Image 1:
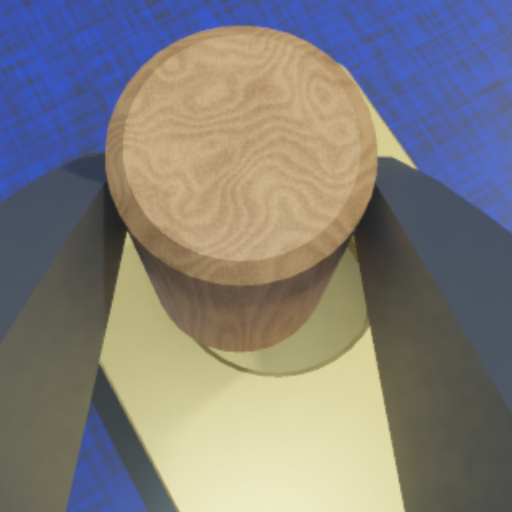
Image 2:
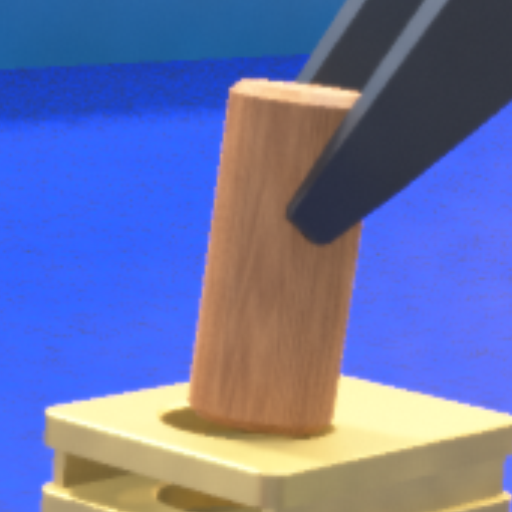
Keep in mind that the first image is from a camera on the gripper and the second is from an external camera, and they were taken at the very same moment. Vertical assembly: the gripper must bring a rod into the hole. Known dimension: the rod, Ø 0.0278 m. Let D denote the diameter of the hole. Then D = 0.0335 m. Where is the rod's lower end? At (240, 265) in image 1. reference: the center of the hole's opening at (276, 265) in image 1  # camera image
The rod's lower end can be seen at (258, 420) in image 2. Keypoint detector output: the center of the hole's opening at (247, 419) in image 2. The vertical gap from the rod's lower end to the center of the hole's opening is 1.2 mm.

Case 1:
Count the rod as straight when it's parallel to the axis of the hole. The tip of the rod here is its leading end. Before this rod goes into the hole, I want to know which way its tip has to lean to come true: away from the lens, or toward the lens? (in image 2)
Away from the lens

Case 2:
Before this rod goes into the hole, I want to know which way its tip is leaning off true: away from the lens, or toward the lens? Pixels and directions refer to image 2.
Toward the lens

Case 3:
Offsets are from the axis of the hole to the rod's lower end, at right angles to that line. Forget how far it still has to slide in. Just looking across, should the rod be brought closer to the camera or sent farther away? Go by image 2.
farther away

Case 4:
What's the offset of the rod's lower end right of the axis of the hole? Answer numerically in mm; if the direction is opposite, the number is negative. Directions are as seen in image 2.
+2.0

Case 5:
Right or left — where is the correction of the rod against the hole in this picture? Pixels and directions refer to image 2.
Left

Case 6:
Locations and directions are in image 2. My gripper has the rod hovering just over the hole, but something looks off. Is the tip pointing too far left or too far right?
Too far left.

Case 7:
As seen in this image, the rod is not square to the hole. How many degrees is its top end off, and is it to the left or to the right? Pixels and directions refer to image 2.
4 degrees, to the right
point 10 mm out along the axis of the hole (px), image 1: (277, 247)
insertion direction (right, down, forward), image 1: [-0.03, 0.42, 0.91]
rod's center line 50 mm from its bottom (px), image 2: (296, 155)
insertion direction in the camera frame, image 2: [-0.04, 0.96, 0.29]
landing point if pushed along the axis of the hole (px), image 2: (258, 426)
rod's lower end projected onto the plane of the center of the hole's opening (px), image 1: (240, 267)

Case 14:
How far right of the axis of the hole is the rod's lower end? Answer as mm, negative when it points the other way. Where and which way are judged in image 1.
-5.8

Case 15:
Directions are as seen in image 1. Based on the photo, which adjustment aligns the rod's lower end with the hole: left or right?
right
